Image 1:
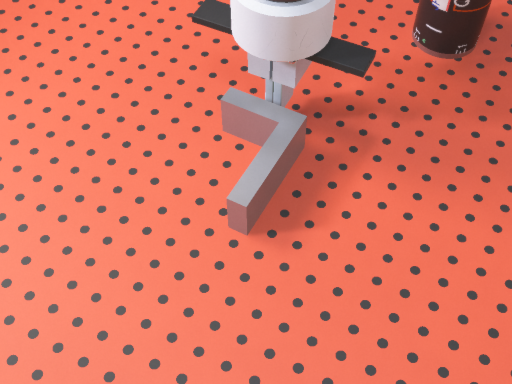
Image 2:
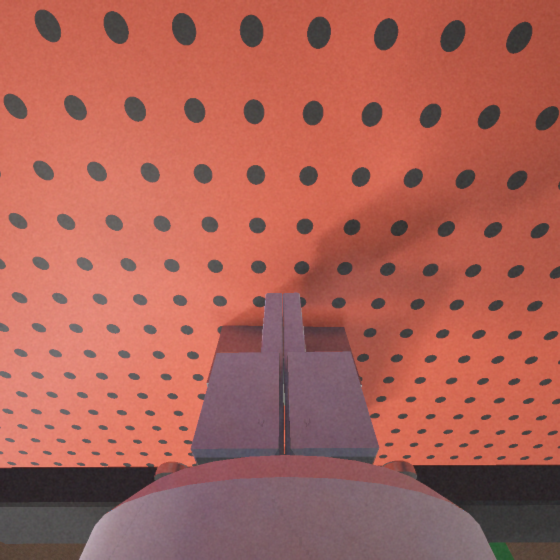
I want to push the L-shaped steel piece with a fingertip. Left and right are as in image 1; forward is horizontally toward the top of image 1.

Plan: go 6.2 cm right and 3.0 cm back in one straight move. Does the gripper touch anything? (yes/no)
no
